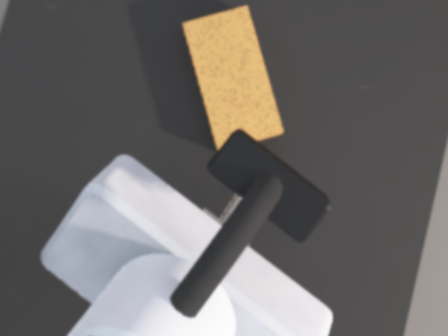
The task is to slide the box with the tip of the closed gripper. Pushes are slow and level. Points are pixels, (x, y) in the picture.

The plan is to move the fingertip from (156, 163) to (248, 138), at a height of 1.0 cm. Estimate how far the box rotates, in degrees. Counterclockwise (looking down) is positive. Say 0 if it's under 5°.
22
